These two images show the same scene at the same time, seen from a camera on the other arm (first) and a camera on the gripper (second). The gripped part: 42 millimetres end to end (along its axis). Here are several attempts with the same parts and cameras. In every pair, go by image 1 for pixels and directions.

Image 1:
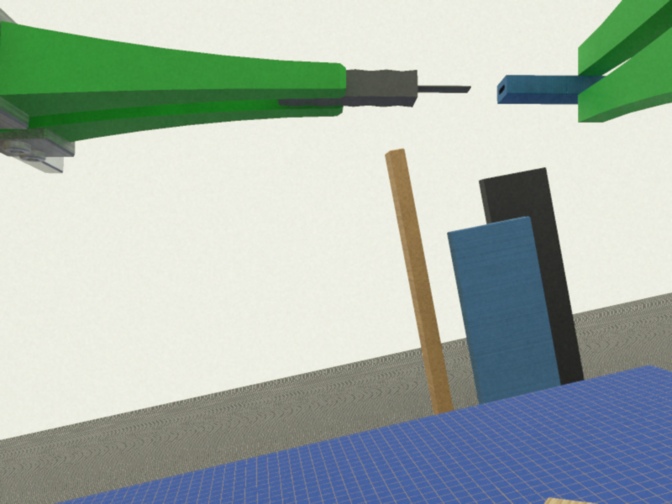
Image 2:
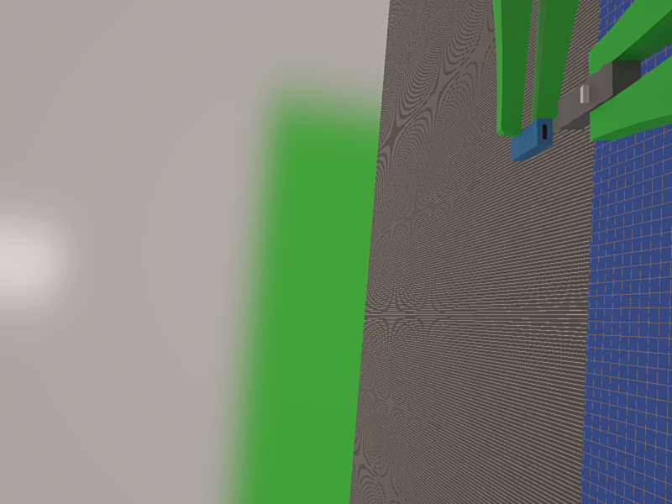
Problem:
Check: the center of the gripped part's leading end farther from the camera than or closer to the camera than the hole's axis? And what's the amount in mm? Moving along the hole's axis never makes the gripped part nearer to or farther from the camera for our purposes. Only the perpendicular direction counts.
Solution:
0.0 mm

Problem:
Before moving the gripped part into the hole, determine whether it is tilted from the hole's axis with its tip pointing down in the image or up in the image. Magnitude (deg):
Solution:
0°
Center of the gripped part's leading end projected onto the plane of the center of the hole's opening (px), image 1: (501, 89)
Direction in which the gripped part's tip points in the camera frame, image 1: [1.00, 0.00, 0.02]

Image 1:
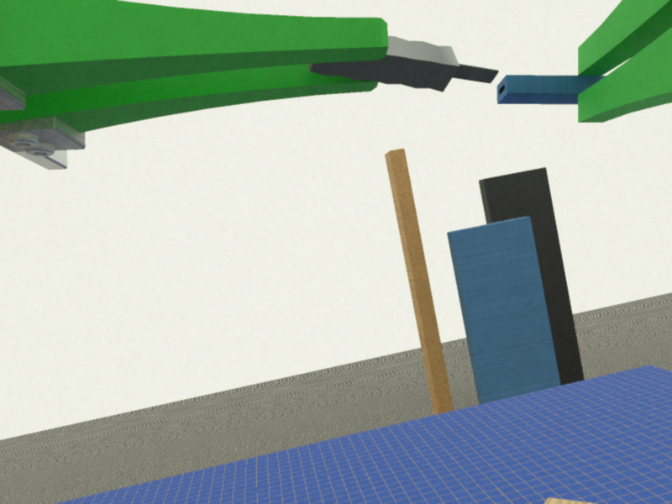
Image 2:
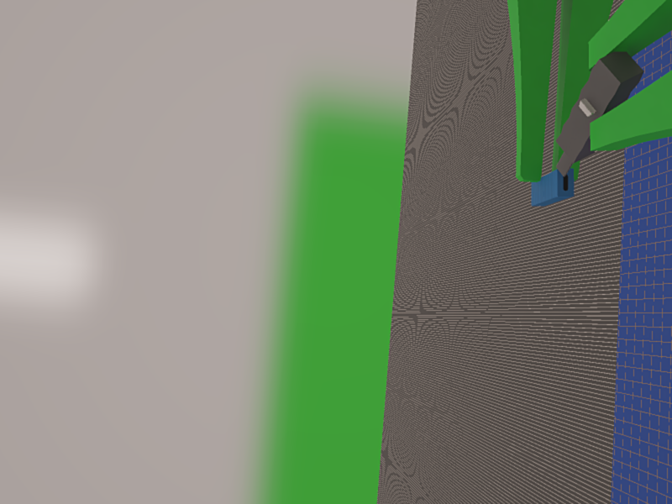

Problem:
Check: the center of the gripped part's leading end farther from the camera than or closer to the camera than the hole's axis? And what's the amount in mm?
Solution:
Closer, 1.8 mm

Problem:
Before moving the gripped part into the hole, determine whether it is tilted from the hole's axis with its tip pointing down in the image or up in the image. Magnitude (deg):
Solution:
Down, 7°
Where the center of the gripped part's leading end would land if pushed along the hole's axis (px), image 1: (505, 77)
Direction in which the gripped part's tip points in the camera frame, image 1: [0.93, 0.03, 0.38]

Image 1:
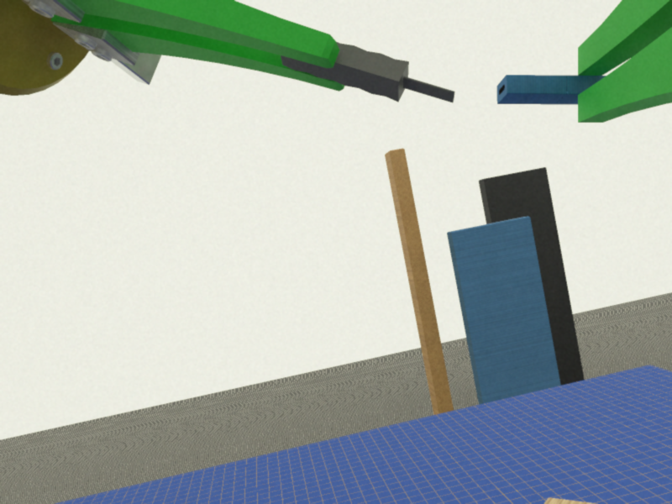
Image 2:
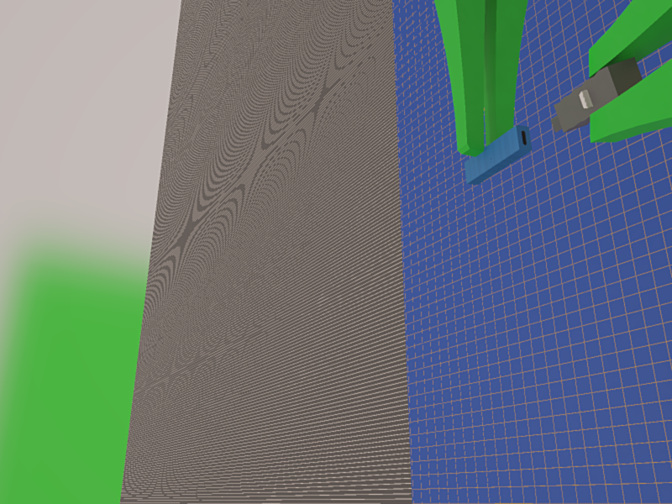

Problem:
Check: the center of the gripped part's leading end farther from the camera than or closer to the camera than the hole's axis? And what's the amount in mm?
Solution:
Farther, 0.7 mm

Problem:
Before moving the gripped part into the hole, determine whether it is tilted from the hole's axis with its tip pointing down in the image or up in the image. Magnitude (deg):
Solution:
Down, 16°
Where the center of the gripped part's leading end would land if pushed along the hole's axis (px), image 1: (500, 97)
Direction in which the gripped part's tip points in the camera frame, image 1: [0.91, 0.35, -0.24]

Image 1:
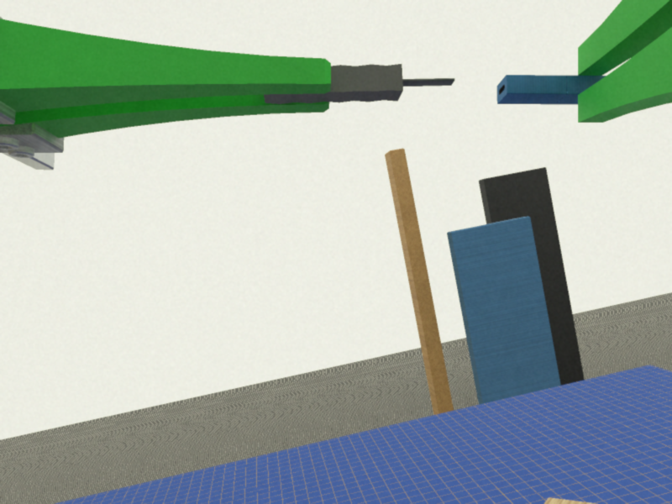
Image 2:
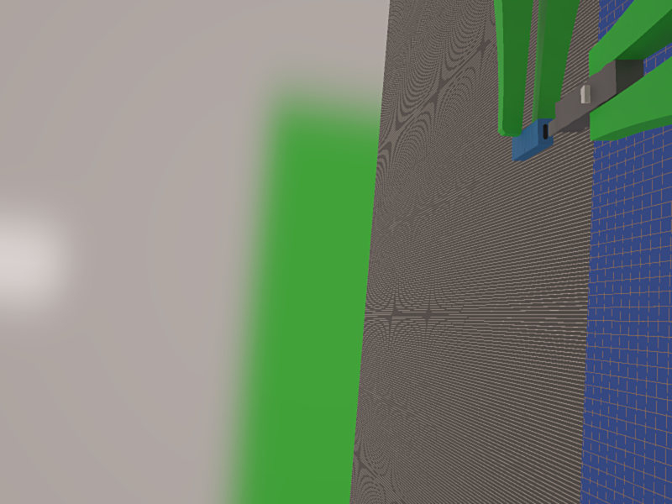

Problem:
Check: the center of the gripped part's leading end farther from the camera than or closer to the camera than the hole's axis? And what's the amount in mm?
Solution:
Farther, 2.4 mm

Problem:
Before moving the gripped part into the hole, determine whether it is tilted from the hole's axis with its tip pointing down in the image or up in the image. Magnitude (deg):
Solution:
Up, 2°
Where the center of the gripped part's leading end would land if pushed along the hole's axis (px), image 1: (499, 82)
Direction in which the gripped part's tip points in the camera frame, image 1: [1.00, -0.04, 0.06]

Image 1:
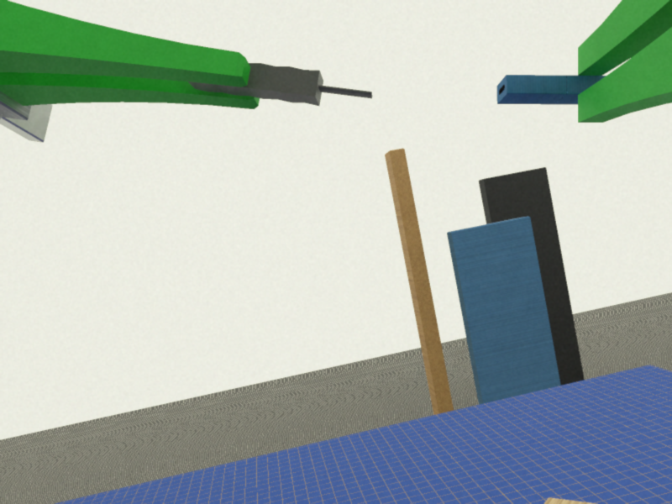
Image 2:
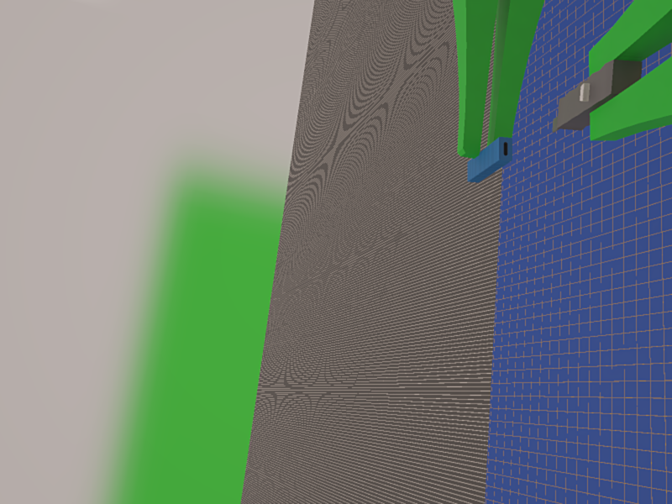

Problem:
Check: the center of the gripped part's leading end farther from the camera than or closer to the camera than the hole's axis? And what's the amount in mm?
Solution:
Farther, 2.3 mm

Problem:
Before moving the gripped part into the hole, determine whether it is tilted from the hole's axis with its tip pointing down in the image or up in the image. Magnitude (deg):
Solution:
Down, 6°
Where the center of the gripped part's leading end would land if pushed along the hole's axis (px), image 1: (498, 96)
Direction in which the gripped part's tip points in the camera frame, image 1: [0.98, 0.15, -0.12]
